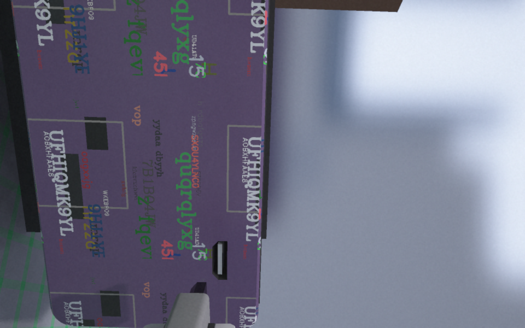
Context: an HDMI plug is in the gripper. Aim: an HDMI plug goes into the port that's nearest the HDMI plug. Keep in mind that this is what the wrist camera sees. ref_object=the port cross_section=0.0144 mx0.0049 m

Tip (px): (199, 303)
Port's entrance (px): (219, 260)
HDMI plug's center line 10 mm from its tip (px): (193, 324)
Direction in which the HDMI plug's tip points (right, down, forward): [0.03, -0.27, 0.96]
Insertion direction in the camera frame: [0.00, -0.31, 0.95]
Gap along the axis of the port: 19.2 mm
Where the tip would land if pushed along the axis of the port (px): (207, 267)
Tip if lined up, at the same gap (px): (213, 295)
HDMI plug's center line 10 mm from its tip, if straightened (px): (194, 325)
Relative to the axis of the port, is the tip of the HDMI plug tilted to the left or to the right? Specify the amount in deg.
2° right
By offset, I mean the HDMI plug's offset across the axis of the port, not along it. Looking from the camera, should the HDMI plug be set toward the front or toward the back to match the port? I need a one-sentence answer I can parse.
It should be set toward the front.
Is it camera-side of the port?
No.
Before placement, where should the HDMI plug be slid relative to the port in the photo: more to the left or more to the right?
It should be slid more to the right.
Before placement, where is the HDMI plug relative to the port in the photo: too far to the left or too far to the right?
It's too far to the left.
